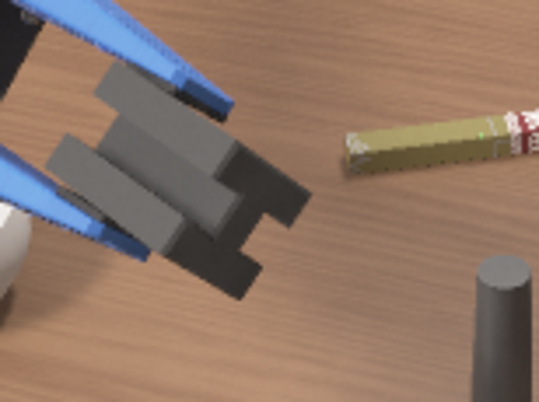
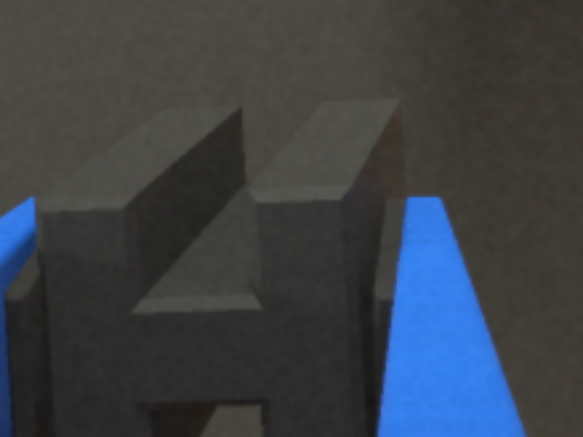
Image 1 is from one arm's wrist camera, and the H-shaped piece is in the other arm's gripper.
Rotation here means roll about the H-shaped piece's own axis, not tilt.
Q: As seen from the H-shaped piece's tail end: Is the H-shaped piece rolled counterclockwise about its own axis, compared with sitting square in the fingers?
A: Yes
